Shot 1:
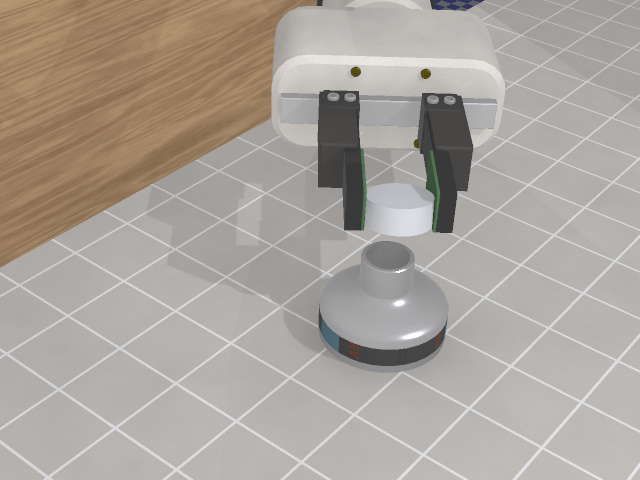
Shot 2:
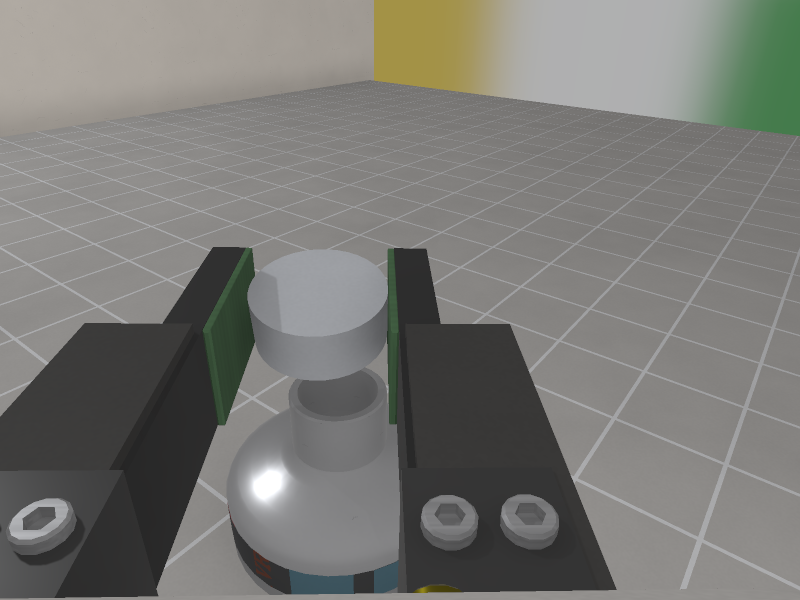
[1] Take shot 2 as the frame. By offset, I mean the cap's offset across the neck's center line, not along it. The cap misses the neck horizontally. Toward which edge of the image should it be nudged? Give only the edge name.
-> right
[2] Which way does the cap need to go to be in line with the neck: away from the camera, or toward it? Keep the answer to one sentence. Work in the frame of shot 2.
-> It needs to go away from the camera.
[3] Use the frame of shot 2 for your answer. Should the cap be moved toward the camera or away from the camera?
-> away from the camera
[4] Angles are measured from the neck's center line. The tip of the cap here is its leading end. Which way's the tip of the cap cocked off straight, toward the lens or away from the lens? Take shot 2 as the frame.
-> Away
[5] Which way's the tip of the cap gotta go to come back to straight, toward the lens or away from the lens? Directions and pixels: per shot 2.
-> Toward
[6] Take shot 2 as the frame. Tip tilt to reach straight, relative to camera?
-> 11° toward the camera.
